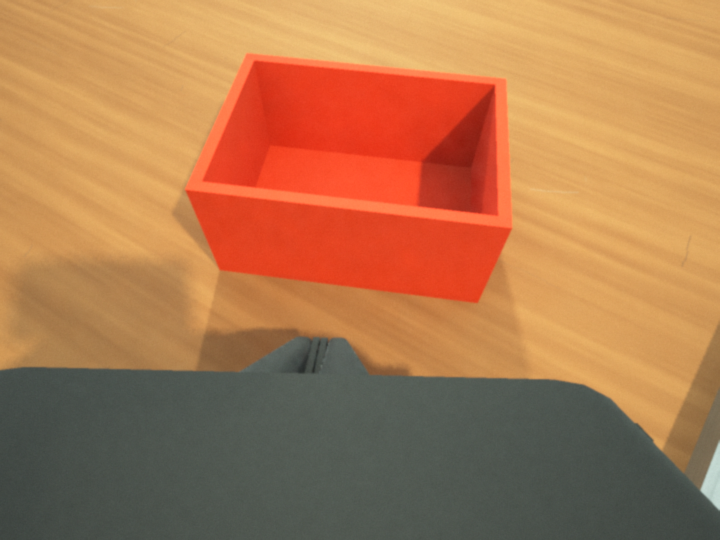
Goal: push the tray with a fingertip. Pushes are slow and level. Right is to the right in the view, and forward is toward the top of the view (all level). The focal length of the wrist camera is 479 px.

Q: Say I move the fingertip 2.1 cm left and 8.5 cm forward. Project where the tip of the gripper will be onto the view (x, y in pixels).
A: [274, 140]

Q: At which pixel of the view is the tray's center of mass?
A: [360, 184]

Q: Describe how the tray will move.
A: It slides, and turns clockwise by about 35° (seen from above).

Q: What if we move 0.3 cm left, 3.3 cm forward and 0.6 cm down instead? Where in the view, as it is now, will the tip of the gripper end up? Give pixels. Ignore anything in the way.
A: [315, 269]

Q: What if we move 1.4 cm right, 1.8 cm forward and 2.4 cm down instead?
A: [369, 335]

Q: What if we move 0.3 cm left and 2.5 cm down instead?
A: [313, 387]
